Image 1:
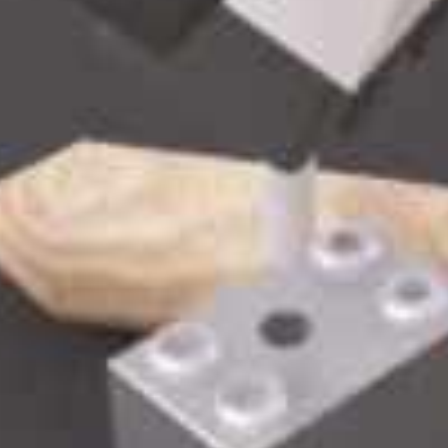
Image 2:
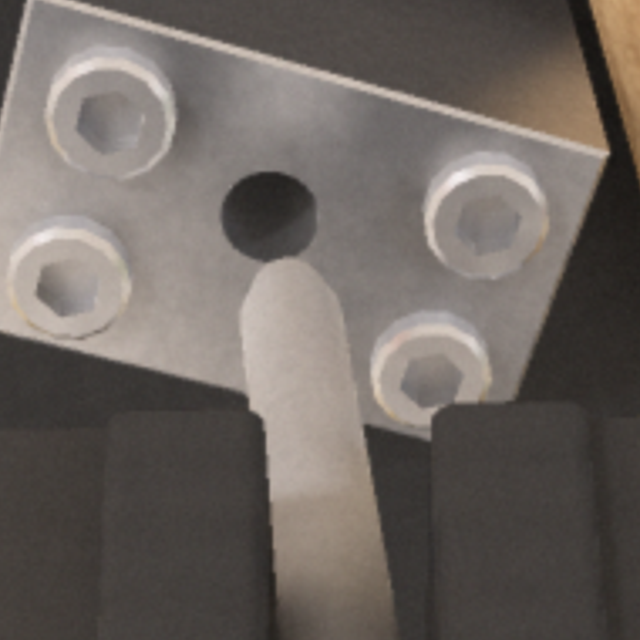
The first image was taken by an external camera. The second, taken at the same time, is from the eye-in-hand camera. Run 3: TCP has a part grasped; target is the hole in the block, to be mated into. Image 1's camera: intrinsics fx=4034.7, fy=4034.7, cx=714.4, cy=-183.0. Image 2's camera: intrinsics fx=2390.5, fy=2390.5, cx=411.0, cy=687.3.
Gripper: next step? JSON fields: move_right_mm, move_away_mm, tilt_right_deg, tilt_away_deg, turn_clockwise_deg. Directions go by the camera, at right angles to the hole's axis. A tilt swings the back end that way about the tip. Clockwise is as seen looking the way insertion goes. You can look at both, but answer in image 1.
{"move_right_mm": -0.5, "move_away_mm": -0.7, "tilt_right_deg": -3, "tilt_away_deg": -2, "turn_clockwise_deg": 0}
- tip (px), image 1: [287, 257]
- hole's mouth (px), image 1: [285, 329]
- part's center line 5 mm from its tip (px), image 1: [288, 217]
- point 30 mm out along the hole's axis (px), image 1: [273, 93]
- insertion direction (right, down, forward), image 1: [-0.02, 0.81, 0.59]
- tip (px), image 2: [287, 289]
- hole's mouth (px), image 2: [269, 217]
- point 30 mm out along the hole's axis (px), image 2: [269, 507]
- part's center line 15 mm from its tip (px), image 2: [308, 440]
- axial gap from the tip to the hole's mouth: 8.7 mm
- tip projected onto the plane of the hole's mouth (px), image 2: [286, 217]
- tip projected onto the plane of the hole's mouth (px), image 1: [290, 323]
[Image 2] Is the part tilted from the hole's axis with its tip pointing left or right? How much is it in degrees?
left, 4°
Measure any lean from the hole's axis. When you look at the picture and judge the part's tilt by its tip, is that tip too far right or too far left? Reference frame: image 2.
The tip is too far left.
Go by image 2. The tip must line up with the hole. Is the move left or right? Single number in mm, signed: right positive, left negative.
-0.9
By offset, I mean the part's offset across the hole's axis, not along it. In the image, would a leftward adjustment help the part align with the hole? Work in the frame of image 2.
Yes
